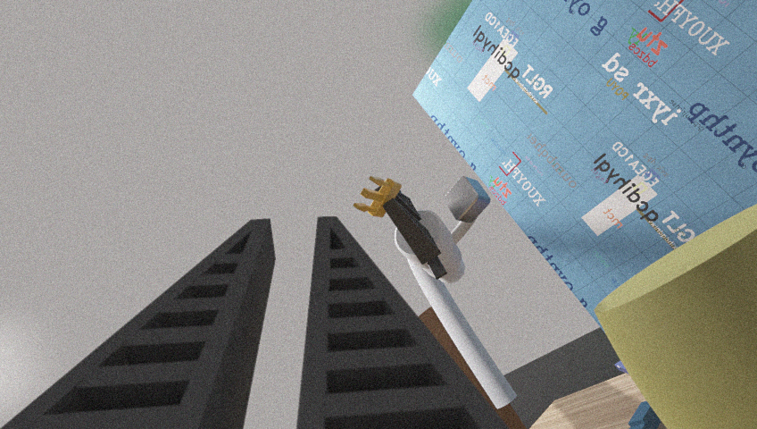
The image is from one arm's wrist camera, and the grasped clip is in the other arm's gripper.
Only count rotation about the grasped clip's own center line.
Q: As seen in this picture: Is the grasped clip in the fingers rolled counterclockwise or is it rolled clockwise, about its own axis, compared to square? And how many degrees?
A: 19.9° counterclockwise
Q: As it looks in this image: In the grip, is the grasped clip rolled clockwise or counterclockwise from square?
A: counterclockwise
